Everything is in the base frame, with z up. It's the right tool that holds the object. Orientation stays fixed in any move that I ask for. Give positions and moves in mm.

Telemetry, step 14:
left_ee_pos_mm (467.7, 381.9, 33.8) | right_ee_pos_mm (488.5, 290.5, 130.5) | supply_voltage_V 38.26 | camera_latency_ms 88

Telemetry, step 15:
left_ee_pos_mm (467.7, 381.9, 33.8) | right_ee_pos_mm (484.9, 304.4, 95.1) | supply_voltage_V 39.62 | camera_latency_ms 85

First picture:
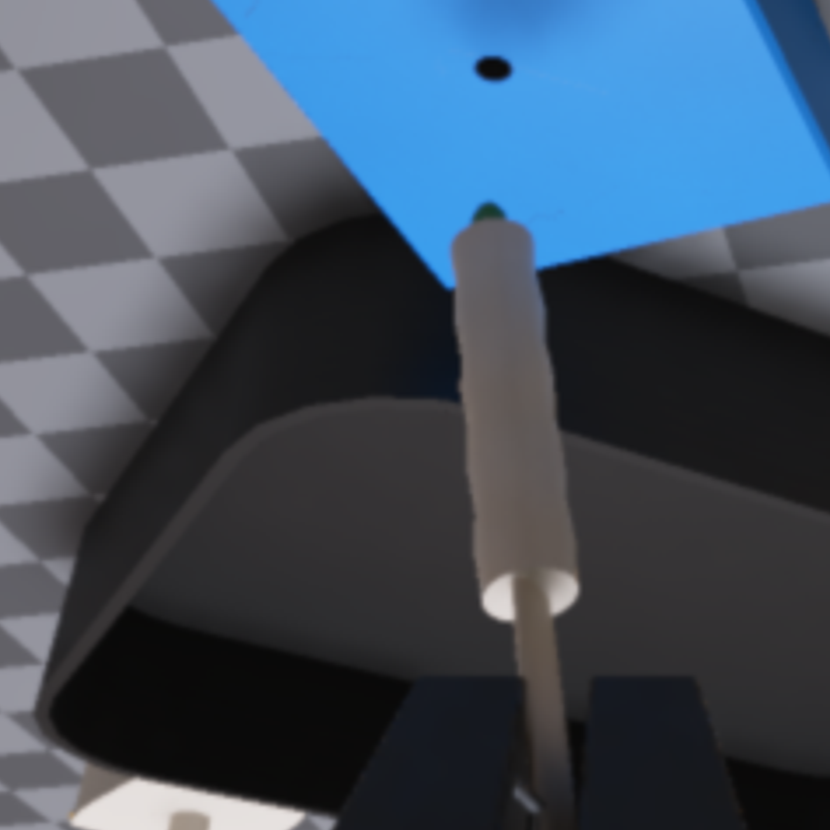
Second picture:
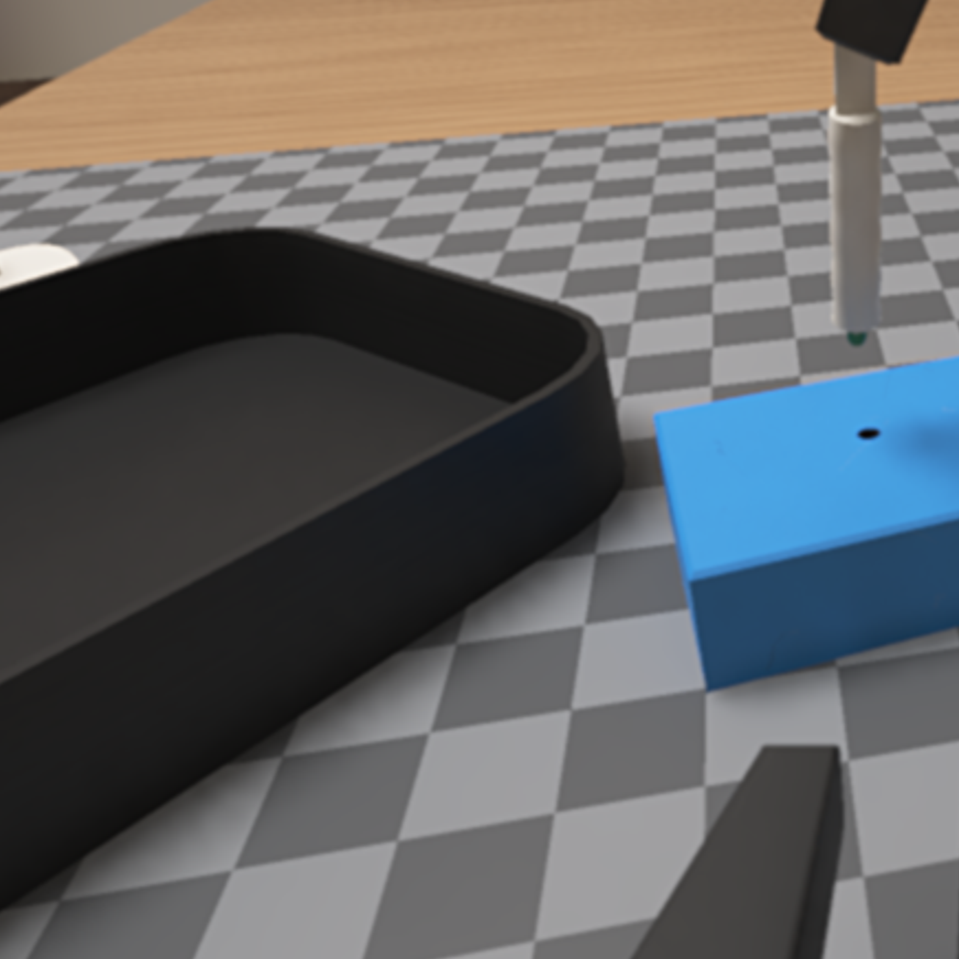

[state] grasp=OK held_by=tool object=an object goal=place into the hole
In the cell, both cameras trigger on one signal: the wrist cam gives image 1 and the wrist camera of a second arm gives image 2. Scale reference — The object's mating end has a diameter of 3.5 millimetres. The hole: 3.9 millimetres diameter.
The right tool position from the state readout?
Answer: (484.9, 304.4, 95.1)
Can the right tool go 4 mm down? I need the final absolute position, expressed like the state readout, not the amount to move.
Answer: (484.9, 304.4, 91.1)
